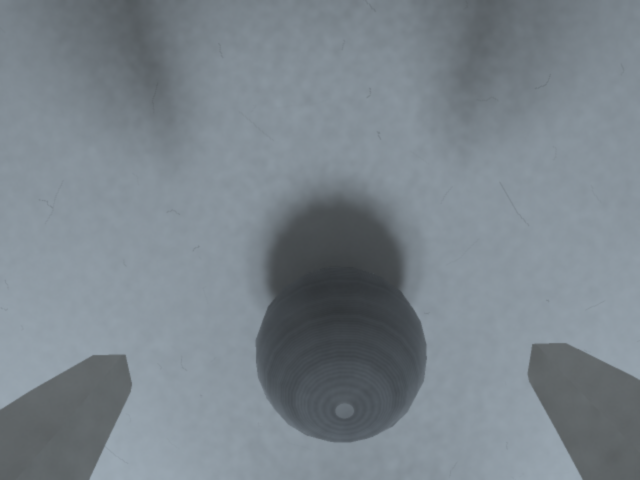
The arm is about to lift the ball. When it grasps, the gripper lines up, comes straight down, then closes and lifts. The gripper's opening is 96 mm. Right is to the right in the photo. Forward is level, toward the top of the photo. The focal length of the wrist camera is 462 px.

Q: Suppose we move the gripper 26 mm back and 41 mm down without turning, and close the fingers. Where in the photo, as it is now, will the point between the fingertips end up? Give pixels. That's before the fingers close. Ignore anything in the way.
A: (327, 353)

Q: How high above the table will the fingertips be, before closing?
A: 34 mm

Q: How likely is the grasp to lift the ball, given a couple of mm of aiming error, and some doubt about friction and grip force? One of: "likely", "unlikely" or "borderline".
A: likely
